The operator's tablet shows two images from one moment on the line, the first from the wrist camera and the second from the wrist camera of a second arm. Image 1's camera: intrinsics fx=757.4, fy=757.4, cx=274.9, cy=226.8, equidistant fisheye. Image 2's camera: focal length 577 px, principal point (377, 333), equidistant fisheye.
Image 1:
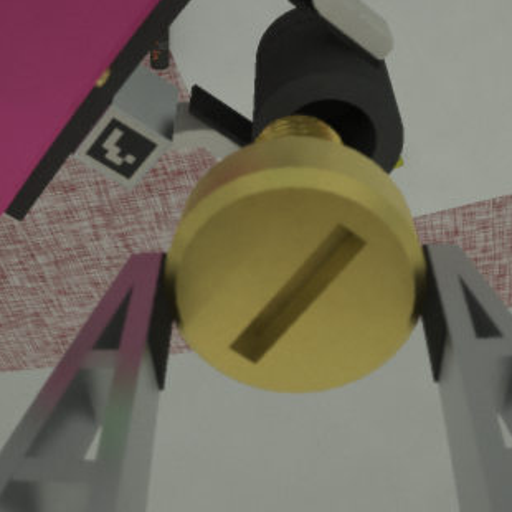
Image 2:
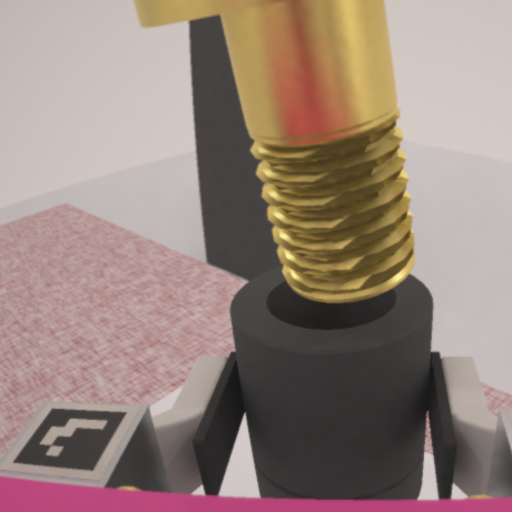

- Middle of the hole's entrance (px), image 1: (328, 142)
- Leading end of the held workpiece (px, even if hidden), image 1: (298, 158)
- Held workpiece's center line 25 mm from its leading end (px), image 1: (297, 209)
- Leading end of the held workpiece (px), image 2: (350, 266)
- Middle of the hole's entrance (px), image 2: (331, 297)
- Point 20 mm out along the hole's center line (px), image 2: (326, 177)
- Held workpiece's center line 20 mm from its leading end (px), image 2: (327, 139)
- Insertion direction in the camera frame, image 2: [0.00, 0.86, 0.51]
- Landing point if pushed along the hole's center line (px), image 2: (351, 313)
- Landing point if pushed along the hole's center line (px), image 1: (297, 138)
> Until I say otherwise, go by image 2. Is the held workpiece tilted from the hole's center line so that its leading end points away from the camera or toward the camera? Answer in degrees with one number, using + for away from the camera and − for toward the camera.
8
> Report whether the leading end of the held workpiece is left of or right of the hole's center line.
Right
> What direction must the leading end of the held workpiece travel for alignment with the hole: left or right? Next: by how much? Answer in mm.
3.2 mm left
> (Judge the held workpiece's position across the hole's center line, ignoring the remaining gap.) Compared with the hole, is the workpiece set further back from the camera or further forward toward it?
Further forward
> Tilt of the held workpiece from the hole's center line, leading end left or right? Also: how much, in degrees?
8° right
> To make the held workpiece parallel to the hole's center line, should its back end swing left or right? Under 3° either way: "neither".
Right
